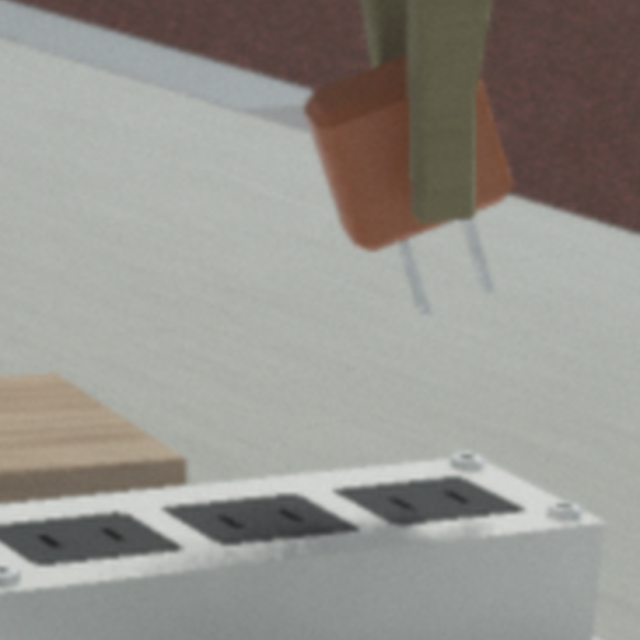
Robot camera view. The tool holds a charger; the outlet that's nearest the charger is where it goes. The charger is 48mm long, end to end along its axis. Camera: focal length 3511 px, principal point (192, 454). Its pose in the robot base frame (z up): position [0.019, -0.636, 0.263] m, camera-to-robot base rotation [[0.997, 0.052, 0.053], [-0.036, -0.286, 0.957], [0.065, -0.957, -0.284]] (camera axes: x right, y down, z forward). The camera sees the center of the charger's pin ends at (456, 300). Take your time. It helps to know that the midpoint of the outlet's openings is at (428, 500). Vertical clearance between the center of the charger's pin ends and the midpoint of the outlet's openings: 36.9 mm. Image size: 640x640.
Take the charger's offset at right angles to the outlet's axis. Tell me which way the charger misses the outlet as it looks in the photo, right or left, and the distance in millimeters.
Right, 2 millimeters
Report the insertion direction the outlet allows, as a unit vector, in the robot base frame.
[0.00, 0.00, -1.00]
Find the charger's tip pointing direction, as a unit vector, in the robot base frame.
[0.37, 0.20, -0.91]
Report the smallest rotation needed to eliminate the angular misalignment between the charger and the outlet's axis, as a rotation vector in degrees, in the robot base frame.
[-12, 22, 0]
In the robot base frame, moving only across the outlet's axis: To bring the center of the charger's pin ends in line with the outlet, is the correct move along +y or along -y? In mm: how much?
8 mm -y
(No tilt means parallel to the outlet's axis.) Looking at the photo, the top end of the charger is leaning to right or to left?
left
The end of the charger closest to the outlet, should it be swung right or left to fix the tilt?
It should be swung left.
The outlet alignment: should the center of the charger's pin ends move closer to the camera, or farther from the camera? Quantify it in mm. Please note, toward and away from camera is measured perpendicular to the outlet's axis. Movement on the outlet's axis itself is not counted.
Unclear from this view: somewhere between 13 mm closer and 3 mm closer. A closer look or another angle would help.
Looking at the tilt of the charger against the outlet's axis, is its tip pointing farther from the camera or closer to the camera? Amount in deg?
15° farther
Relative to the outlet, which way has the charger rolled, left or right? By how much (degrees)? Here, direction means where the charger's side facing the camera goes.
18° left
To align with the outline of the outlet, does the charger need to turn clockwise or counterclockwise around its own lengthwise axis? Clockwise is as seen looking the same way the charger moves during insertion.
counterclockwise
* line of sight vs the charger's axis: 63°
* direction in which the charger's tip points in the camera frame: [0.30, 0.83, 0.46]
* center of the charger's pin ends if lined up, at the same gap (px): (445, 310)
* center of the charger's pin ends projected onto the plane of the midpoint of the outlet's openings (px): (439, 488)
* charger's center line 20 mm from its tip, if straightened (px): (465, 196)
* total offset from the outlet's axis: 9 mm
